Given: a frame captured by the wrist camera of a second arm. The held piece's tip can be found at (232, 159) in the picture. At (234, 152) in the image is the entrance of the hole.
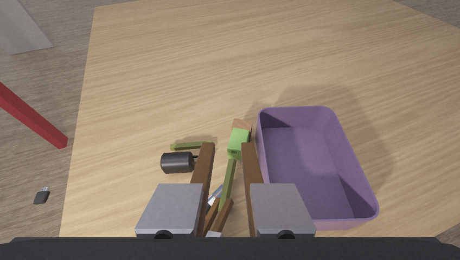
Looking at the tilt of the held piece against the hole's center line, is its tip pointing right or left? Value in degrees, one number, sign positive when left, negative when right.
3
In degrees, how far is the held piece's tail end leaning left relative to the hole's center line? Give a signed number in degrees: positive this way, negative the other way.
-3
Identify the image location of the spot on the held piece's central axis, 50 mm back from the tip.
(226, 191)
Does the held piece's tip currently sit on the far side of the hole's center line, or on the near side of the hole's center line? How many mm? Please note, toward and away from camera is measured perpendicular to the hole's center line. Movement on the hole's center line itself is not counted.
Unclear from this view: somewhere between 13 mm to the near side and 1 mm to the far side. I'd look again from closer, or from another side.
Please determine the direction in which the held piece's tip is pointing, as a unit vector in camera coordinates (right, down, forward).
[0.19, -0.85, 0.49]
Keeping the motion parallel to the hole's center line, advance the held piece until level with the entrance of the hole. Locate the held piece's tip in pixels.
(234, 151)
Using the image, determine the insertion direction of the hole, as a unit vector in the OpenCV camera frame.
[0.23, -0.78, 0.59]
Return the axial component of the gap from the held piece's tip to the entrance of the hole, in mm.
15 mm
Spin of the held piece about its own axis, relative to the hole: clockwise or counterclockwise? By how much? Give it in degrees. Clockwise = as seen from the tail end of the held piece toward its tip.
Hard to tell from this view: probably between 12° clockwise and 66° counterclockwise. I'd look again from closer, or from another side.
